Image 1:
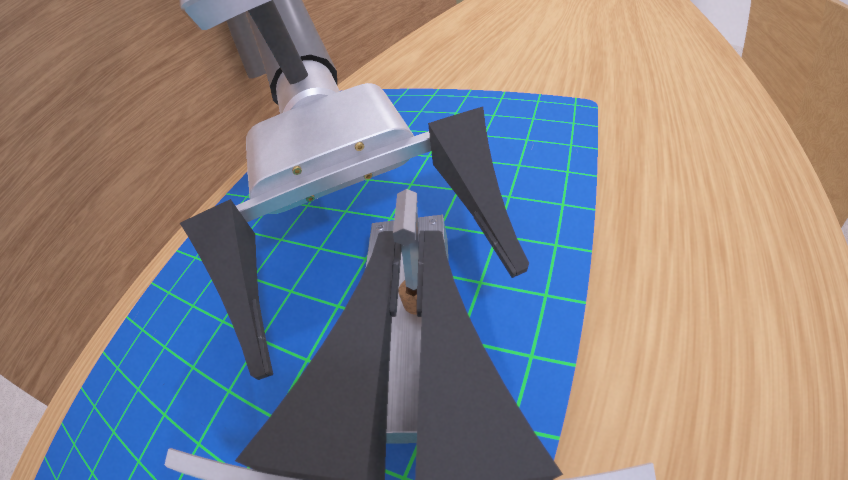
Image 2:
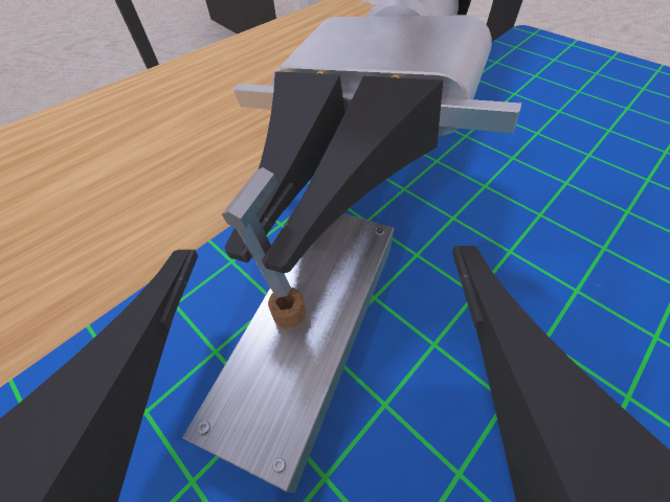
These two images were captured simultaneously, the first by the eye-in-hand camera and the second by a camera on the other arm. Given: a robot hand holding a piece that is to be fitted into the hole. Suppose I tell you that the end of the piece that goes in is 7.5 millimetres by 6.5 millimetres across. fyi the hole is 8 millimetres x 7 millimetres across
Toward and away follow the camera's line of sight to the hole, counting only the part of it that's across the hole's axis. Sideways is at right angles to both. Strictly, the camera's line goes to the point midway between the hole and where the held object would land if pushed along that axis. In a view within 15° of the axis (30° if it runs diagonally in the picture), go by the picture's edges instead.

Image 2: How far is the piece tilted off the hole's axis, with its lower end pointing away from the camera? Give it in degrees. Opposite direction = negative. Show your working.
If it were straight, the piece would be seen about 31° from end-on
It's seen about 36° from end-on
Its tail end leans 36 - 31 = 5° further from the camera, so its lower end points nearer to the camera
Final answer: -5
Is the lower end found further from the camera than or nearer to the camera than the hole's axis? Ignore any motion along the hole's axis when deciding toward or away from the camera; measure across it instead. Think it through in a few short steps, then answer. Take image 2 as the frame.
Image 2: lower end at [282, 290], hole at [285, 301]
Image 1: lower end at [414, 283], hole at [413, 288]
Let g be the gap along the axis, d the offset away from image 2's camera, and s the offset to the right in image 2
s ≈ 0.1 mm
In image 2 it looks 4.4 mm out along the axis: 0.49 g + 0.87 d = 4.4
In image 1 it looks 2.1 mm out along the axis: 0.61 g - 0.71 d - 0.36 s = 2.1
Solving: g = 5.7 mm, d = 1.9 mm
Final answer: Further
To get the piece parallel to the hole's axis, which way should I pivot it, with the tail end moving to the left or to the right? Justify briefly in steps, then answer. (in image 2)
Lower end at [282, 290]
30 mm back along its center line: [255, 239]
If it were straight, that would be at [266, 241]
The difference has a component of 10.1 px to the left
At about 3.32 px/mm, that's 10.1 / 3.32 = 3.0 mm
Its tail end leans asin(3.0 / 30) = 6° that way, so its lower end points to the right
Final answer: Right
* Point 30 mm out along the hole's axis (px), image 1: [398, 241]
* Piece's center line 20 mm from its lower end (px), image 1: [411, 250]
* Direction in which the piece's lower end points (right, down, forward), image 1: [0.04, 0.69, 0.72]
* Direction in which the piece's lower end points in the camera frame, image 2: [0.15, 0.60, 0.79]
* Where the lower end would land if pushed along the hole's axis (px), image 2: [284, 297]
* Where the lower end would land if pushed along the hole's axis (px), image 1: [416, 291]
